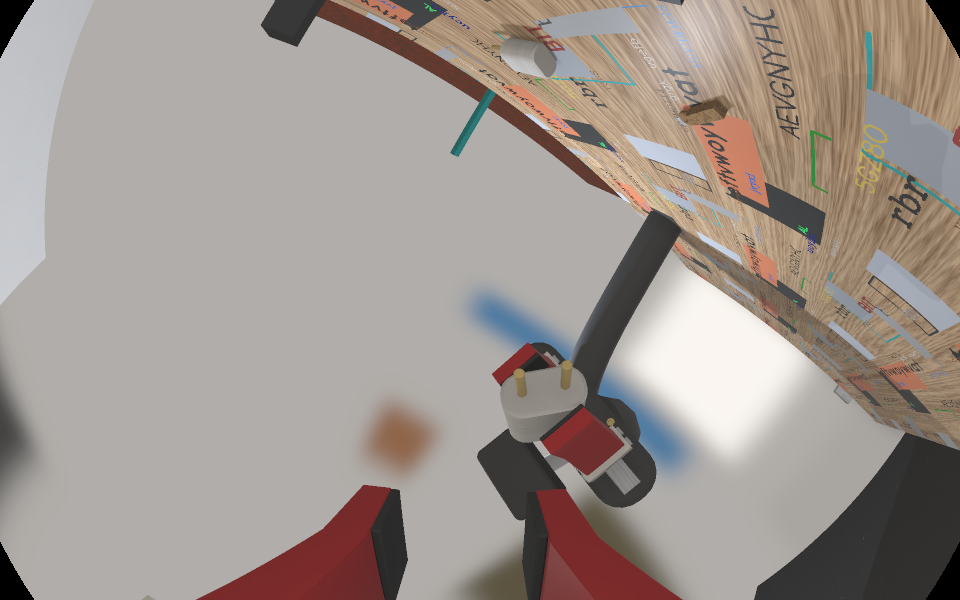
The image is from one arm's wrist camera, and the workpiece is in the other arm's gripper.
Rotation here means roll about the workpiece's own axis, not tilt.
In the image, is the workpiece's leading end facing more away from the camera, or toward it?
toward

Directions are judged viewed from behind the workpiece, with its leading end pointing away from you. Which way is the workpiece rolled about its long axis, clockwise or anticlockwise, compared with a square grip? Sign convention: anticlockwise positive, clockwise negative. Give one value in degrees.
26

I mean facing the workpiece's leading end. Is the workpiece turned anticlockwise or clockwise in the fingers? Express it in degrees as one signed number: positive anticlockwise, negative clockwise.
-26

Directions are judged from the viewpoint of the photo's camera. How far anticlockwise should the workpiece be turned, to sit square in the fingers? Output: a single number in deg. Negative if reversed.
26

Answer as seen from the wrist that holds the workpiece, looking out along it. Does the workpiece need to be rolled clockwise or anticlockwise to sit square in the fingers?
clockwise
